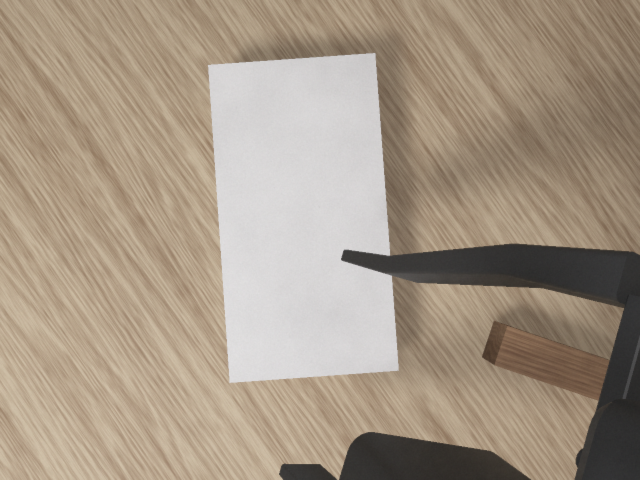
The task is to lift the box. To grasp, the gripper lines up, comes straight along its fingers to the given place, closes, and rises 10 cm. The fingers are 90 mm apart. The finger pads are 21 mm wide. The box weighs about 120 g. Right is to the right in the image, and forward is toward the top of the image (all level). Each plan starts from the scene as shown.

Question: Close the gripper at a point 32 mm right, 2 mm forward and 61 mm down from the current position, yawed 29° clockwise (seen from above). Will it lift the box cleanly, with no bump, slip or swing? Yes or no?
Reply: No

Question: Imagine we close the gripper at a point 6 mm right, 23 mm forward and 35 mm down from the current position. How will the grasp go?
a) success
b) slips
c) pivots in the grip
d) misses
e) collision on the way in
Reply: e
